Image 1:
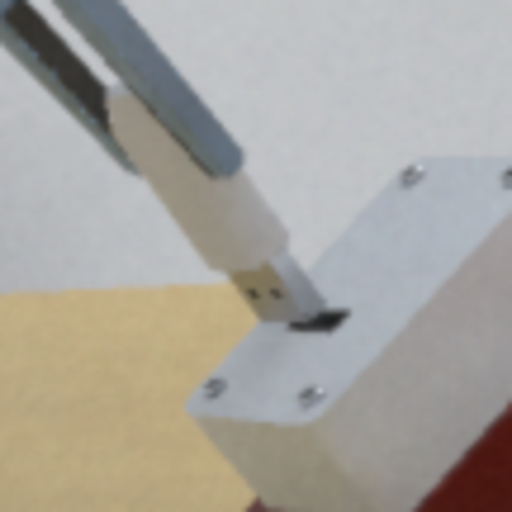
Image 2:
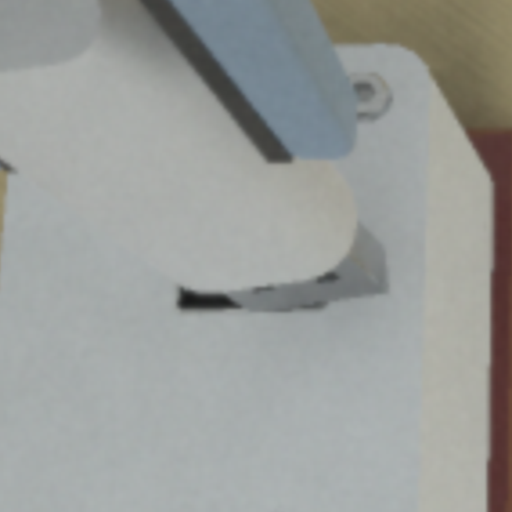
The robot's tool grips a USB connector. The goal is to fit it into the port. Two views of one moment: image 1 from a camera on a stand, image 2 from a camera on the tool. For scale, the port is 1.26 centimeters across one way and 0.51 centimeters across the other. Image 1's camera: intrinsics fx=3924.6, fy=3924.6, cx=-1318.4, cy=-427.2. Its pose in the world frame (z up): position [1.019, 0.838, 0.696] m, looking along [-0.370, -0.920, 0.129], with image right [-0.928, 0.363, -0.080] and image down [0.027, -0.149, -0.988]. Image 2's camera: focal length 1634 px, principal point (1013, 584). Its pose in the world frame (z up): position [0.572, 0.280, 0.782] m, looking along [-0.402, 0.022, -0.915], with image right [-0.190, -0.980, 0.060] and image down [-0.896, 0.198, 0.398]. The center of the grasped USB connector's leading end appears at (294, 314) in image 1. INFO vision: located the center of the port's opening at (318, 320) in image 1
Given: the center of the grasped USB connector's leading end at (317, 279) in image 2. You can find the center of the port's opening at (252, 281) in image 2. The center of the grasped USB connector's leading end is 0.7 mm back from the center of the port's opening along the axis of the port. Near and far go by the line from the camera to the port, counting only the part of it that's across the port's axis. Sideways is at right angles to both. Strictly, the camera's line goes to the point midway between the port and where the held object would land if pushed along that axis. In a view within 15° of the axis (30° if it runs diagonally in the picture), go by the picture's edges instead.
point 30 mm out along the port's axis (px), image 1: (197, 177)
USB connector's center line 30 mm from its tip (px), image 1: (185, 162)
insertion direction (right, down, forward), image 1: [0.65, 0.76, 0.02]
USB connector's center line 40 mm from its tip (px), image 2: (67, 63)
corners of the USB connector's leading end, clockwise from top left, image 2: (244, 264), (385, 244), (390, 293), (249, 314)
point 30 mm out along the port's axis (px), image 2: (70, 101)
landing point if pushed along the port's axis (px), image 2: (320, 282)
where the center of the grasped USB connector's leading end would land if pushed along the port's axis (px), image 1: (297, 317)
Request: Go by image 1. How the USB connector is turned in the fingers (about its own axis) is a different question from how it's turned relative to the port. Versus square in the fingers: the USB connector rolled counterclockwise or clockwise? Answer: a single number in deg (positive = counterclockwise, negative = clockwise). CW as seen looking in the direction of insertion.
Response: 6.3
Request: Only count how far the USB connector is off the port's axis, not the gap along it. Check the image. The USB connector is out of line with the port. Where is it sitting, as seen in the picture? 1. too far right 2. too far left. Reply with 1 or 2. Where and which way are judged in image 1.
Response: 2
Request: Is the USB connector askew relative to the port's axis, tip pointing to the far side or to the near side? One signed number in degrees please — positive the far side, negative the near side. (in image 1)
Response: -1.6
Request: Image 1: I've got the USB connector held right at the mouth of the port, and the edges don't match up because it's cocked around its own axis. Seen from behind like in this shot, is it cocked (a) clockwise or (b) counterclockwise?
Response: b
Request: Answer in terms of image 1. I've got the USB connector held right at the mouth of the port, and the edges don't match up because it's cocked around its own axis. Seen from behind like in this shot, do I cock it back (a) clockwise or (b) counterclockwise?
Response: a
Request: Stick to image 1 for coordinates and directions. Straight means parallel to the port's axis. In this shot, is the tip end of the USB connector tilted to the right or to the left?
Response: It's tilted to the left.
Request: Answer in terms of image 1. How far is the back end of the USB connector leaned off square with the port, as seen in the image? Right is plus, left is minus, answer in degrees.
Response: 4.4°
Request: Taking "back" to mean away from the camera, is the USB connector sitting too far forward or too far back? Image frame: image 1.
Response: too far back
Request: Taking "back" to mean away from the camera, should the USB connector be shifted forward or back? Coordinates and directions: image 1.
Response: forward
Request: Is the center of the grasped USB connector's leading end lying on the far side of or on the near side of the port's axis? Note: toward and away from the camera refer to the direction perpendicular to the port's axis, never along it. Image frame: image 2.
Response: near side
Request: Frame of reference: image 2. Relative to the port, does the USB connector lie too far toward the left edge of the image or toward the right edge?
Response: It lies too far toward the right edge.
